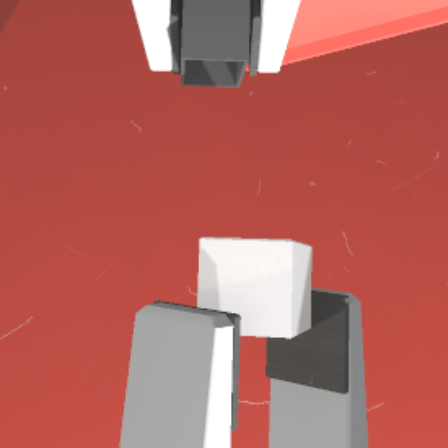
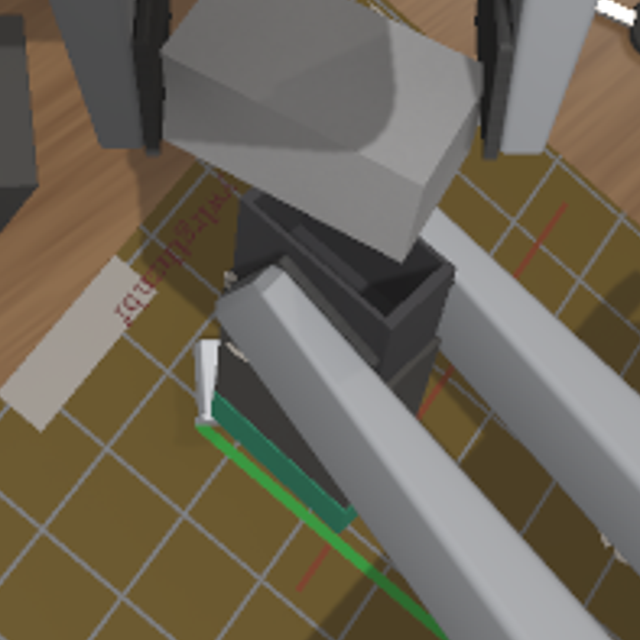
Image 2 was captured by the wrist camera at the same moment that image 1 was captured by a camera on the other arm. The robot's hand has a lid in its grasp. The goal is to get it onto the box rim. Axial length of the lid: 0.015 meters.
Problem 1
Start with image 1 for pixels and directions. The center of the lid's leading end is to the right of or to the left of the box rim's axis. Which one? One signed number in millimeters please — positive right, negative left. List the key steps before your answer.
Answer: Leading end at (260, 241), box rim at (212, 73)
Gap along the axis ≈ 29.0 mm
Pushed straight on, it lands at (263, 75)
Its miss has a component of 51.1 px right
Scale that way ≈ 5.62 px/mm
Offset = 51.1 / 5.62 = 9.1 mm
Answer: 9.1
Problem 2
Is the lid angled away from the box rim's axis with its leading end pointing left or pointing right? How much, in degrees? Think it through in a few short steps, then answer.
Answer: Leading end at (260, 241)
10 mm back along its center line: (258, 302)
If it were straight, that would be at (258, 302)
The difference has a component of 0.4 px left
At about 5.97 px/mm, that's 0.4 / 5.97 = 0.1 mm
Its tail end leans asin(0.1 / 10) = 1° that way, so its leading end points right
Answer: 1 degree right
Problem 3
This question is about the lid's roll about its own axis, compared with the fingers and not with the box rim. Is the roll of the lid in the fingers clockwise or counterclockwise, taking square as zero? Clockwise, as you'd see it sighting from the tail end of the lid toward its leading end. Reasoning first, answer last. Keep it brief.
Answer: Across its leading end, its midline runs from (217, 240) to (303, 242)
Square in the fingers, that would run from (226, 241) to (295, 241)
So it's rolled about 28° clockwise
Answer: Clockwise
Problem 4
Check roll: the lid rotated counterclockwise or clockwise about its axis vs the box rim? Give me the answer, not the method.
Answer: Counterclockwise
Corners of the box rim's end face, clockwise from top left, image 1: (180, 57), (249, 60), (239, 87), (180, 85)
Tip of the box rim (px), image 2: (347, 232)
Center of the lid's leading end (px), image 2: (313, 145)
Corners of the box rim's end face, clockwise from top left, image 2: (239, 198), (306, 141), (457, 267), (391, 330)
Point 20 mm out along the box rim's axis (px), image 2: (366, 139)
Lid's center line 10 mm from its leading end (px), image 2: (323, 88)
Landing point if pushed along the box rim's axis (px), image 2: (292, 281)
